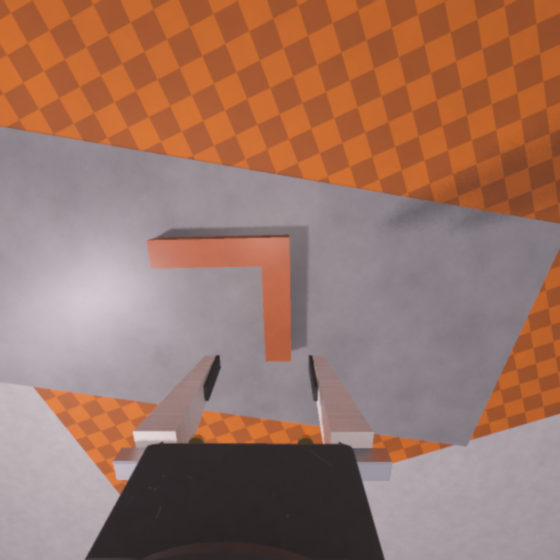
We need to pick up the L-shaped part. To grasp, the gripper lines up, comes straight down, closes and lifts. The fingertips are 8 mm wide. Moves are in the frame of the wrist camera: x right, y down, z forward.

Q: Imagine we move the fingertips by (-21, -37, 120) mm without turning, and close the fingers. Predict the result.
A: A finger hits the L-shaped part on the way in.
